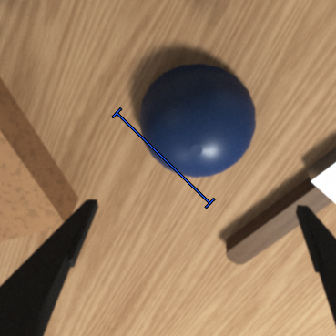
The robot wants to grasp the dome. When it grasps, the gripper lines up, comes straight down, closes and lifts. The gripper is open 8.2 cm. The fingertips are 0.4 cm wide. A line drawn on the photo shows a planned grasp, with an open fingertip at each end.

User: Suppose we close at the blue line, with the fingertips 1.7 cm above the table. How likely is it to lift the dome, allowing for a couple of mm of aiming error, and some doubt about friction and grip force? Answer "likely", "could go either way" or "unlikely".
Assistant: unlikely
